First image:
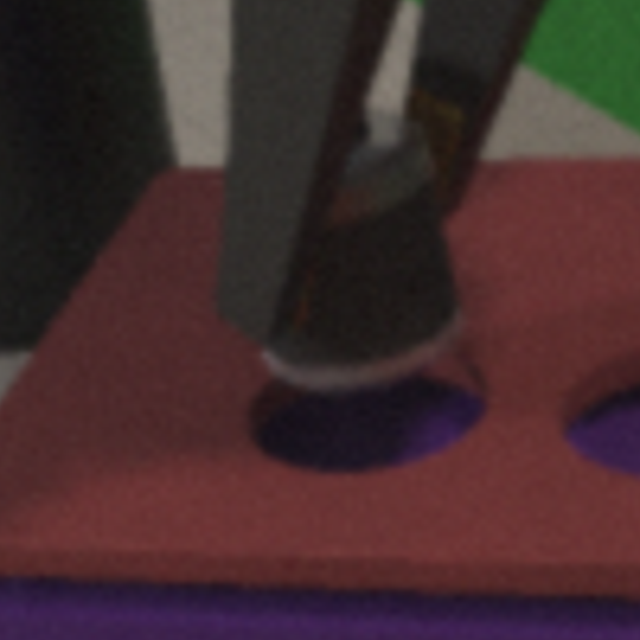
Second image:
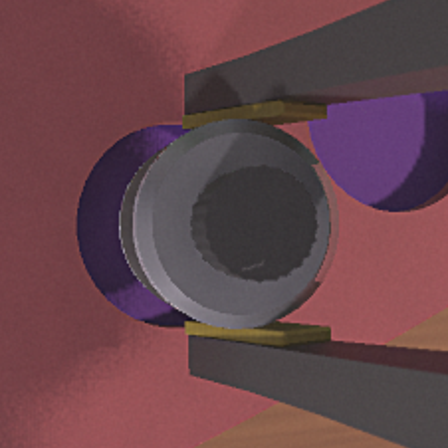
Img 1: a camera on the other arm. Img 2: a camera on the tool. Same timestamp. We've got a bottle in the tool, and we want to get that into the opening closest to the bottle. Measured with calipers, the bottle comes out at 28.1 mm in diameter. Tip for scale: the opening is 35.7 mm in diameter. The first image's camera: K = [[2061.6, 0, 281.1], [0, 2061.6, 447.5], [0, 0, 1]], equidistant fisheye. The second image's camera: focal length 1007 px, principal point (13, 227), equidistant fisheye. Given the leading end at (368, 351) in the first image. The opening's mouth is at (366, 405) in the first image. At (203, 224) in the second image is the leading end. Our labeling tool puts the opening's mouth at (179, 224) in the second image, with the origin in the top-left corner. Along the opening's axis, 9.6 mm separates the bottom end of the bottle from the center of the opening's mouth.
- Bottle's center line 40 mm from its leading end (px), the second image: (255, 223)
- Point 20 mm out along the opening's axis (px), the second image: (208, 224)
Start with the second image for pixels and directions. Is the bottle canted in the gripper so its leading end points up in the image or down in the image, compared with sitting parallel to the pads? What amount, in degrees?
0°
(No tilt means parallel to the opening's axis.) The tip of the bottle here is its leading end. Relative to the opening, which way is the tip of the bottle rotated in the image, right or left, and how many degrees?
Right, 5 degrees
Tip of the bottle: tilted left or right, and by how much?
Right by 5°
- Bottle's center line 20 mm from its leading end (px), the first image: (339, 223)
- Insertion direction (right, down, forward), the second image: [-0.06, 0.00, 1.00]
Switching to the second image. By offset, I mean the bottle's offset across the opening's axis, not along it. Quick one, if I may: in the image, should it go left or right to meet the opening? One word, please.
left
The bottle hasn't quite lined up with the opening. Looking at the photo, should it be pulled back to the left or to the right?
It should be pulled back to the left.
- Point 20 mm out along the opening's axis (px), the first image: (348, 283)
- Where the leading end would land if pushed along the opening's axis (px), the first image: (376, 408)
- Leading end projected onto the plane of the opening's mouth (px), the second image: (190, 224)
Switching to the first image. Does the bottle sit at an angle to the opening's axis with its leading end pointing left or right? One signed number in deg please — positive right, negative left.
4
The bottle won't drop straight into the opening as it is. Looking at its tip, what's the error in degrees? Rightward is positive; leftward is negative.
+4°
